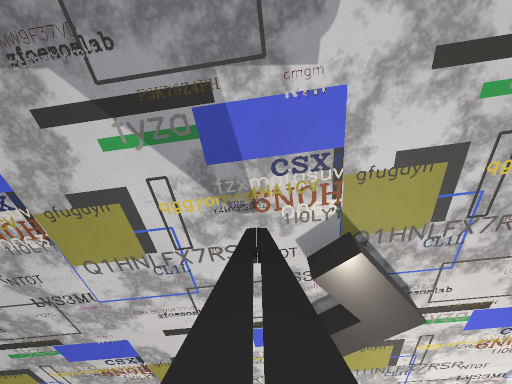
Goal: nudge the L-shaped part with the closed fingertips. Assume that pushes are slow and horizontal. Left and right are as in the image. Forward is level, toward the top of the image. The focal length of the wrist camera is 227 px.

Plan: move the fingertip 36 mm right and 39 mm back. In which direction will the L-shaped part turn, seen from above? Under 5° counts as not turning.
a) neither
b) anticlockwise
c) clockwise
a

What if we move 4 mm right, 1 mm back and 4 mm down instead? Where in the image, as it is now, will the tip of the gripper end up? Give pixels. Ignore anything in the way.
(265, 228)

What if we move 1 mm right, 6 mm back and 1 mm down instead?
(258, 239)
